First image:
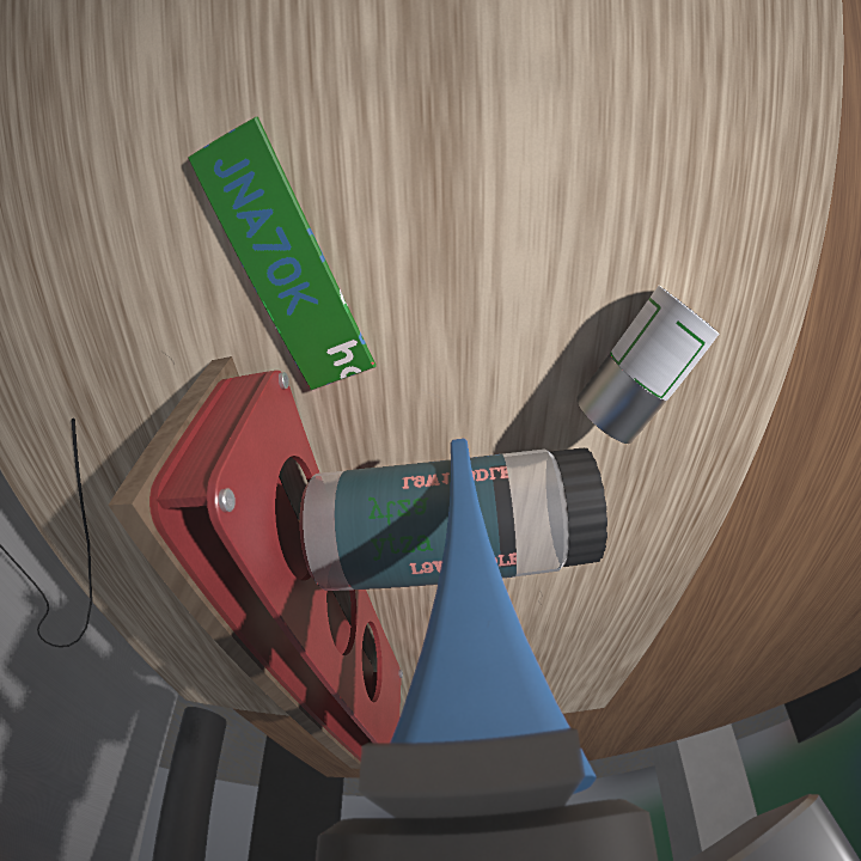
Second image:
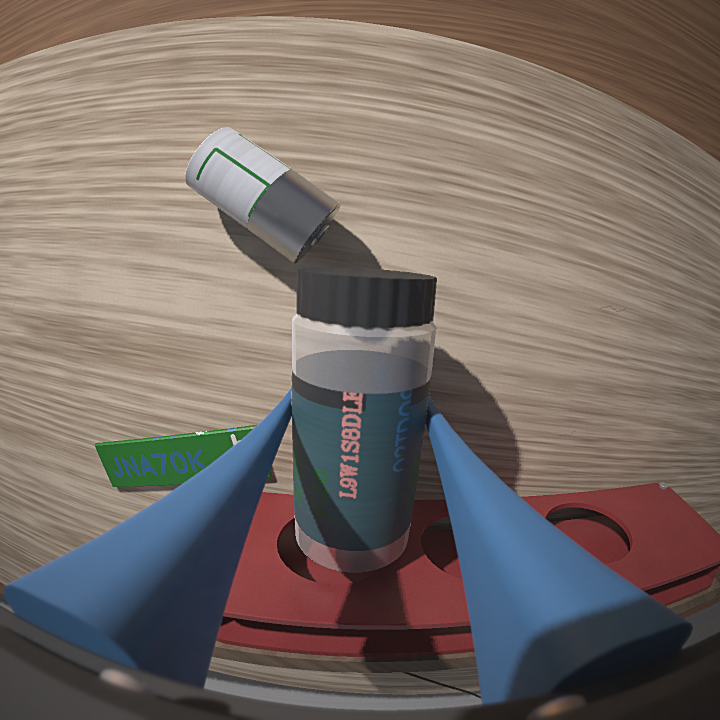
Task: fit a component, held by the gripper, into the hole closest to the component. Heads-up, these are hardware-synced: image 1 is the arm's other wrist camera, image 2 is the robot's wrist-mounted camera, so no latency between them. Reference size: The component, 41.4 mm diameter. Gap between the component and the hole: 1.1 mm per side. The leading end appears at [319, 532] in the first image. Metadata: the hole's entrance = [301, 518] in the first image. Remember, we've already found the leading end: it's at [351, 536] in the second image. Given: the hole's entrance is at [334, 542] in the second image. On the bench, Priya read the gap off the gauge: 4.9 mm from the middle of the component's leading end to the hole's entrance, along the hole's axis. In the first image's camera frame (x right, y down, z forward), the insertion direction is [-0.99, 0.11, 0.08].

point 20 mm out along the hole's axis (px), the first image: [356, 513]
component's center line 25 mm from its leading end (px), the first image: [388, 527]
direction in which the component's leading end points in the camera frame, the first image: [-0.99, 0.11, 0.08]
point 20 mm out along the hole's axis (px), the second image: [335, 501]
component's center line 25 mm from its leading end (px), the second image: [354, 482]
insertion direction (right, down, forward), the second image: [-0.05, 0.96, 0.28]
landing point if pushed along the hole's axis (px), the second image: [351, 545]
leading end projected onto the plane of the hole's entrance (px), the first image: [306, 533]
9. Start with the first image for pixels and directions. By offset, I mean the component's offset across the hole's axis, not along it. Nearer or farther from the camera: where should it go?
nearer
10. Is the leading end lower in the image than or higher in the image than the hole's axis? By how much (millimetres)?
5.4 mm lower
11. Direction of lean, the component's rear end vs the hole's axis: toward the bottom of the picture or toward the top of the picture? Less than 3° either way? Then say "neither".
neither
